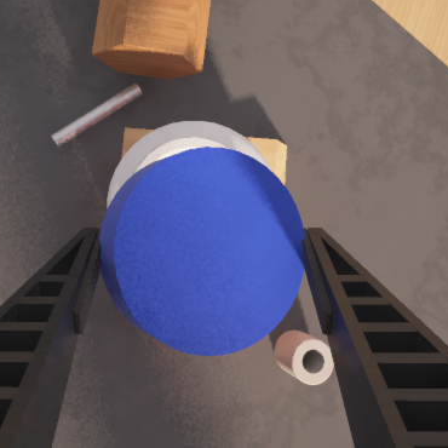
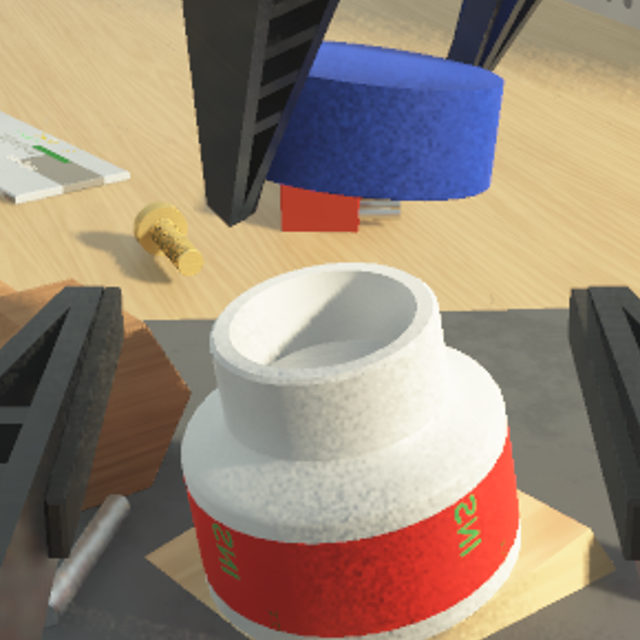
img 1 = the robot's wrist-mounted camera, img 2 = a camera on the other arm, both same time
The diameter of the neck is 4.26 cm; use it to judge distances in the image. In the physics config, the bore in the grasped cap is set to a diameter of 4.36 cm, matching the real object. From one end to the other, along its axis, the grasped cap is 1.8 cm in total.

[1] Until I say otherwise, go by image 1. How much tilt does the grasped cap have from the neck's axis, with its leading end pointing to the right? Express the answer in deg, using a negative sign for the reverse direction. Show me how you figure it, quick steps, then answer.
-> Leading end at (190, 246)
10 mm back along its center line: (203, 247)
If it were straight, that would be at (189, 246)
The difference has a component of 14.0 px to the right
At about 4.07 px/mm, that's 14.0 / 4.07 = 3.4 mm
Its rear end leans asin(3.4 / 10) = 20° that way, so its leading end points to the left
Answer: -20

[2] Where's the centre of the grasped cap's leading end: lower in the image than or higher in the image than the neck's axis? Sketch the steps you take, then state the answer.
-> Leading end at (190, 246), neck at (192, 200)
Gap along the axis ≈ 34.0 mm
Pushed straight on, it lands at (192, 246)
Its miss has a component of 46.2 px toward the bottom of the picture
Scale that way ≈ 3.2 px/mm
Offset = 46.2 / 3.2 = 14.4 mm
Answer: lower

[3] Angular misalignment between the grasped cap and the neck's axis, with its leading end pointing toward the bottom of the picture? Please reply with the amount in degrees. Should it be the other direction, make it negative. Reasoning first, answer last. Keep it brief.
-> Leading end at (190, 246)
10 mm back along its center line: (203, 247)
If it were straight, that would be at (189, 246)
The difference has a component of 1.2 px toward the bottom of the picture
At about 4.15 px/mm, that's 1.2 / 4.15 = 0.3 mm
Its rear end leans asin(0.3 / 10) = 2° that way, so its leading end points toward the top of the picture
Answer: -2

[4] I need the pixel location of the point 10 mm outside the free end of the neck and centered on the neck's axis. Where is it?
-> (191, 198)

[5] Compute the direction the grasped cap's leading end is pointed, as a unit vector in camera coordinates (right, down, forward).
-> [-0.33, 0.16, 0.93]

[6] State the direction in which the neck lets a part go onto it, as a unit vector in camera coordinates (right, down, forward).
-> [0.01, 0.20, 0.98]

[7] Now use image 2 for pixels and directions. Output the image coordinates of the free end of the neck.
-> (322, 317)

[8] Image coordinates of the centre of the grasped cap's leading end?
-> (349, 165)

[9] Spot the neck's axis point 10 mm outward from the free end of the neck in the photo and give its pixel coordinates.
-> (314, 268)

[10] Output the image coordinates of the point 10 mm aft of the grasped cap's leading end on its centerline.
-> (356, 108)

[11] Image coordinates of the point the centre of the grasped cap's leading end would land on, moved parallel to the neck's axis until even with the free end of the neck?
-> (378, 339)

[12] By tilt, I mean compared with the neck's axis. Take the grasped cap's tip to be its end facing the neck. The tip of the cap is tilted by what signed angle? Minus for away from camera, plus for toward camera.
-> +12°
